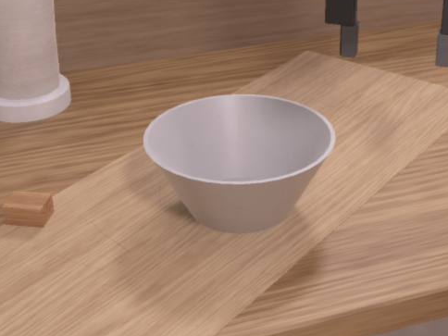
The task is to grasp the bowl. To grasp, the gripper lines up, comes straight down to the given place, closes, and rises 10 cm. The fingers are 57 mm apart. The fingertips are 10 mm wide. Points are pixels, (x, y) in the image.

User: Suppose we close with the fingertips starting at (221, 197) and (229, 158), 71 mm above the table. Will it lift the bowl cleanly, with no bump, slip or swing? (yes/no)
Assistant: no
